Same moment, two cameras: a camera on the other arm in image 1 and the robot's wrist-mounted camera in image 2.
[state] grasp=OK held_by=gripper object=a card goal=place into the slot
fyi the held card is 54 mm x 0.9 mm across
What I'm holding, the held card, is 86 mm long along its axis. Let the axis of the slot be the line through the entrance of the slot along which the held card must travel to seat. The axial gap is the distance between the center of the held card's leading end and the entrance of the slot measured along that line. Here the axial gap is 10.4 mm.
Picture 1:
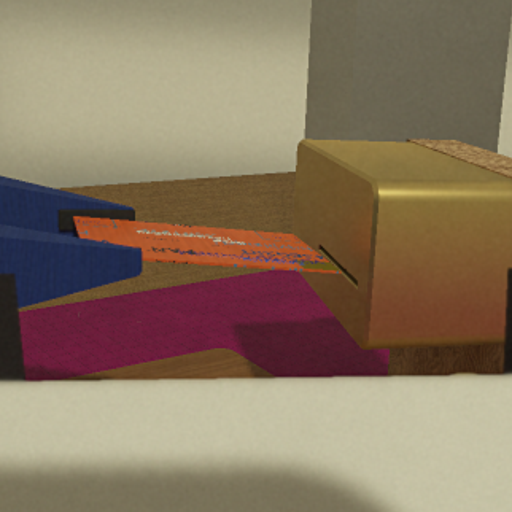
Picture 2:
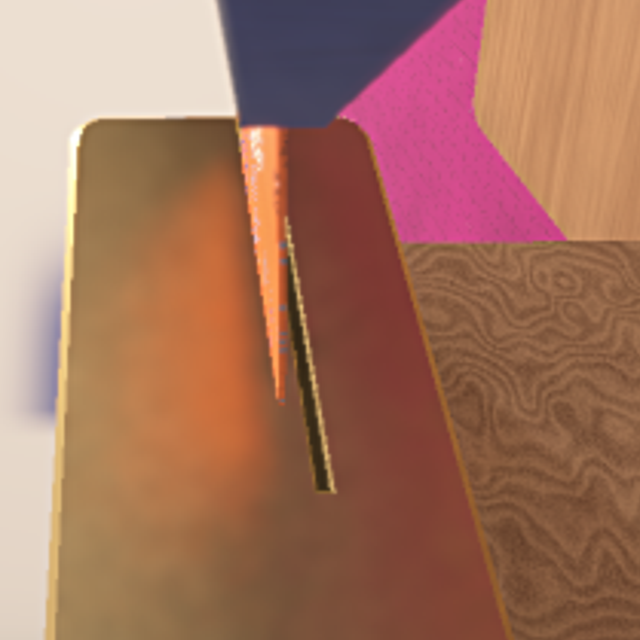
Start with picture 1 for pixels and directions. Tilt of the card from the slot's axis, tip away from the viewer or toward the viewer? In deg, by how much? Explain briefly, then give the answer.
If it were straight, the card would be seen about 76° from end-on
It's seen about 69° from end-on
Its back end leans 76 - 69 = 7° toward the viewer, so its tip points away from the viewer
=> away, 7 degrees

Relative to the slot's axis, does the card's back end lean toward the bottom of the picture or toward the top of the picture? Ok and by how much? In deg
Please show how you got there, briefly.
Tip at (315, 252)
50 mm back along its center line: (184, 242)
If it were straight, that would be at (181, 253)
The difference has a component of 10.8 px toward the top of the picture
At about 2.8 px/mm, that's 10.8 / 2.8 = 3.9 mm
Its back end leans asin(3.9 / 50) = 4° that way, so its tip points toward the bottom of the picture
=> up, 4 degrees

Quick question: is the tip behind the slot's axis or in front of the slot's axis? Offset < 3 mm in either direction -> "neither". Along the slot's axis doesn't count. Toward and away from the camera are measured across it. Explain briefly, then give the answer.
Picture 1: tip at (315, 252), slot at (336, 264)
Picture 2: tip at (256, 238), slot at (293, 301)
Let g be the gap along the axis, d the offset away from picture 1's camera, and s the offset downward in picture 1
s ≈ -4.7 mm
In picture 1 it looks 7.9 mm out along the axis: 0.96 g + 0.27 d = 7.9
In picture 2 it looks 7.2 mm out along the axis: 0.46 g - 0.69 d + 0.56 s = 7.2
Solving: g = 10.3 mm, d = -7.4 mm
=> in front
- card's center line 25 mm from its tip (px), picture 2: (253, 139)
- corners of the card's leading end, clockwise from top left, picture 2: (236, 122), (241, 122), (283, 395), (277, 395)
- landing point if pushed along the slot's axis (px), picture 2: (250, 268)
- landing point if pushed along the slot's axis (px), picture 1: (342, 252)
